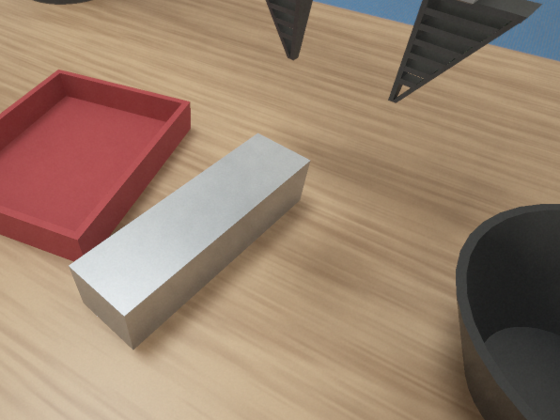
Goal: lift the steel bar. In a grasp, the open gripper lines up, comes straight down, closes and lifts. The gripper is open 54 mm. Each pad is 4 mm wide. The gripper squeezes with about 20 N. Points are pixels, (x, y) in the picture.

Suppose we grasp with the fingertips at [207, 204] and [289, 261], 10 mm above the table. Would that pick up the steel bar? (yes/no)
no
